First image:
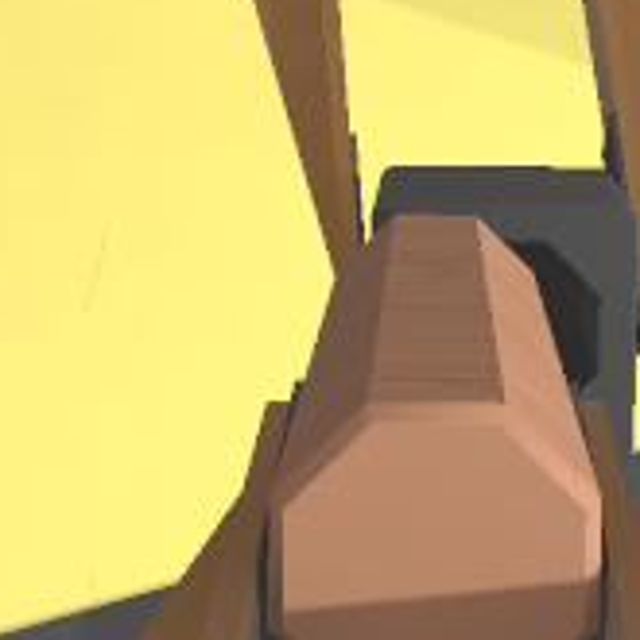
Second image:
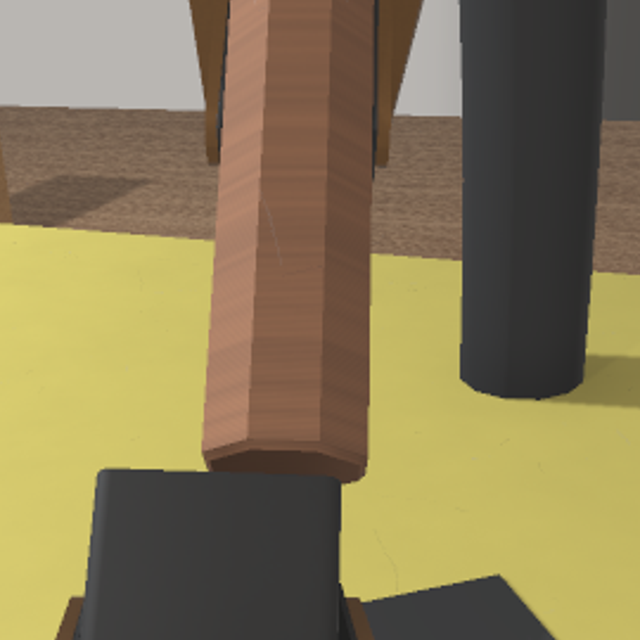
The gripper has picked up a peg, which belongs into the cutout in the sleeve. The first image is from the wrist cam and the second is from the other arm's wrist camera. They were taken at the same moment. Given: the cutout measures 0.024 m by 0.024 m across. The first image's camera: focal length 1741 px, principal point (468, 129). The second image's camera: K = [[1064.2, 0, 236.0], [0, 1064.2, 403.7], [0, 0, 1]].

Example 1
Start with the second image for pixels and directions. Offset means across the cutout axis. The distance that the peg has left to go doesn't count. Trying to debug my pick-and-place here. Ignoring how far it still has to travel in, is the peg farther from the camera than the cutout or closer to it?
Closer
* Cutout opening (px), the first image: (503, 334)
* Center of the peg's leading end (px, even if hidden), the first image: (434, 308)
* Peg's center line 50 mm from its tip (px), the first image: (434, 418)
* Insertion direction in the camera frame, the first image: [-0.02, -0.11, 0.99]
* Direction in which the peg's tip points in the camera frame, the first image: [-0.02, -0.10, 0.99]
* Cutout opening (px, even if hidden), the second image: (226, 501)
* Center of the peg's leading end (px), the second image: (284, 471)
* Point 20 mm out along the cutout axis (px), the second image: (234, 376)
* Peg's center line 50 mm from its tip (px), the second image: (296, 171)
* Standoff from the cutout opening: 3.9 mm
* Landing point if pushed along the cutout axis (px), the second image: (283, 497)
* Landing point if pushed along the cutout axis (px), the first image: (434, 302)

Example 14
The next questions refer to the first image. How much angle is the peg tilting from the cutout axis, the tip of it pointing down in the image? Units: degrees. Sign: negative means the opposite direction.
0
